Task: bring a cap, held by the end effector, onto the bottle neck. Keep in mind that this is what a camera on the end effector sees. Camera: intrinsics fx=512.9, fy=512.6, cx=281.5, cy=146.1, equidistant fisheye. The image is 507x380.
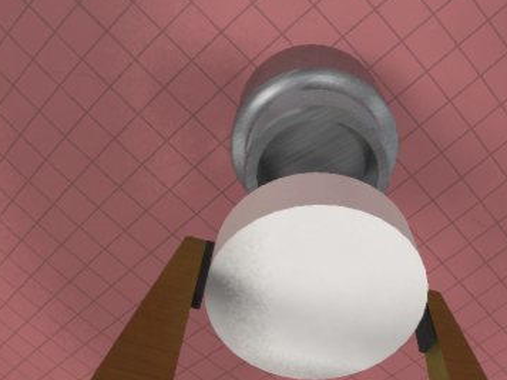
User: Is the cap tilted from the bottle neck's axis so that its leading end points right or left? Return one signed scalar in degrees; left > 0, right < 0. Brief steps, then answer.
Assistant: Leading end at (314, 263)
10 mm back along its center line: (315, 284)
If it were straight, that would be at (316, 285)
The difference has a component of 0.2 px left
At about 3.78 px/mm, that's 0.2 / 3.78 = 0.1 mm
Its back end leans asin(0.1 / 10) = 1° that way, so its leading end points right
Final answer: -1

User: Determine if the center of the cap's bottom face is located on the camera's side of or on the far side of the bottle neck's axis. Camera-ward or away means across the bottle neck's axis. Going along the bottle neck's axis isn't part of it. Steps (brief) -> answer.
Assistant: Leading end at (314, 263), bottle neck at (317, 177)
Gap along the axis ≈ 38.8 mm
Pushed straight on, it lands at (310, 196)
Its miss has a component of 18.9 px away from the camera
Scale that way ≈ 2.56 px/mm
Offset = 18.9 / 2.56 = 7.4 mm
Final answer: Far side

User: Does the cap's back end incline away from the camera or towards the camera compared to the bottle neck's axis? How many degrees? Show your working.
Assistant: Leading end at (314, 263)
10 mm back along its center line: (315, 284)
If it were straight, that would be at (316, 285)
The difference has a component of 1.3 px towards the camera
At about 2.89 px/mm, that's 1.3 / 2.89 = 0.4 mm
Its back end leans asin(0.4 / 10) = 2° that way, so its leading end points away from the camera
Final answer: 2° towards
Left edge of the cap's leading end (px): (216, 270)
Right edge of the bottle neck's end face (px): (388, 170)
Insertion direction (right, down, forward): [0.02, -0.40, 0.92]
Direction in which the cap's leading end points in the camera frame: [0.03, -0.36, 0.93]
